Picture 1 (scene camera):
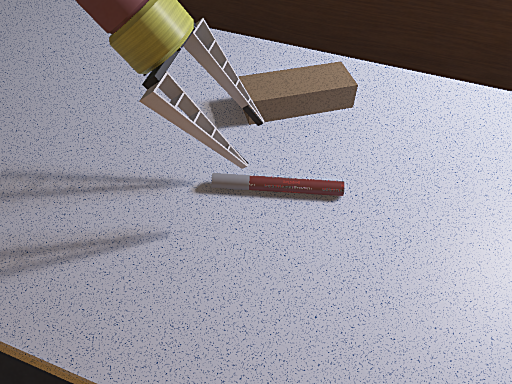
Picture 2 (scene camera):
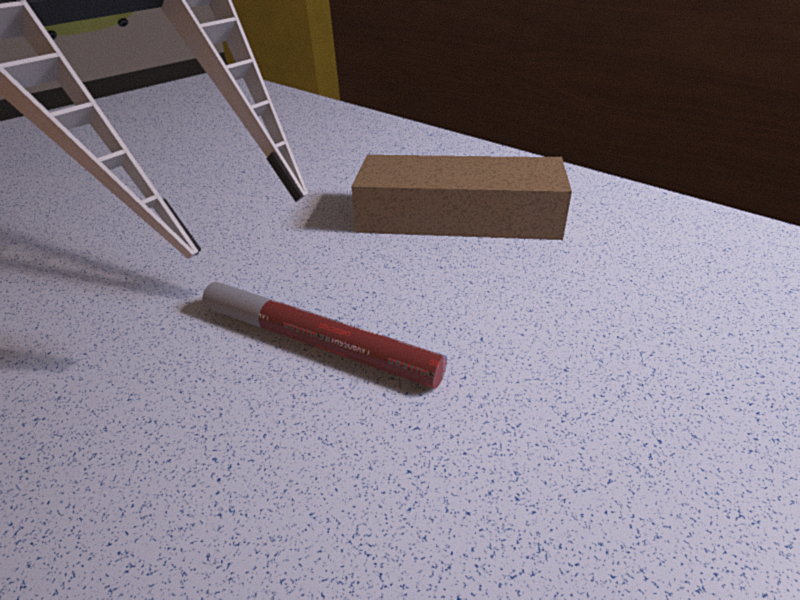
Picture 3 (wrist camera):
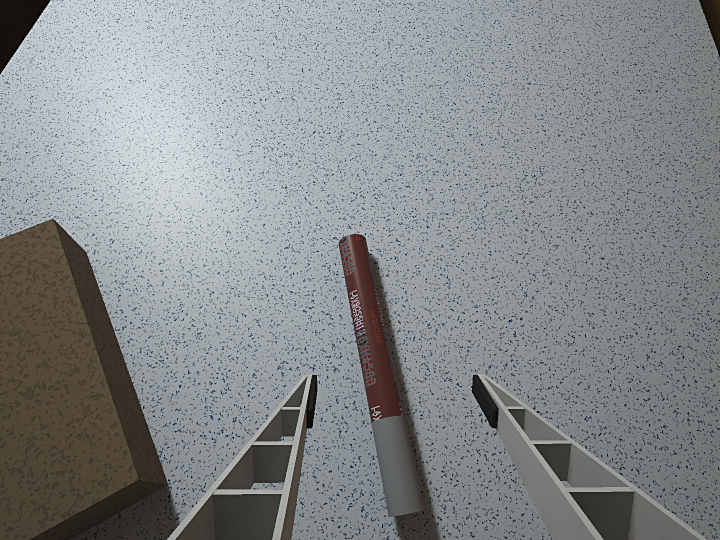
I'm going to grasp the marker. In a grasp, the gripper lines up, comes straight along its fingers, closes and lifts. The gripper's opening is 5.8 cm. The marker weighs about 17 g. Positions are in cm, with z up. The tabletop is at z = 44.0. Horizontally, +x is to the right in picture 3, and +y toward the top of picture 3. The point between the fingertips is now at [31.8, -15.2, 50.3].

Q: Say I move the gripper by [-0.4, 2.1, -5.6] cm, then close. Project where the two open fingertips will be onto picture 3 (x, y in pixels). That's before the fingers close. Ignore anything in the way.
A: [317, 368] and [433, 368]

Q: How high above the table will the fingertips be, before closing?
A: 0.7 cm

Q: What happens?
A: It's held firmly, and lifts cleanly.
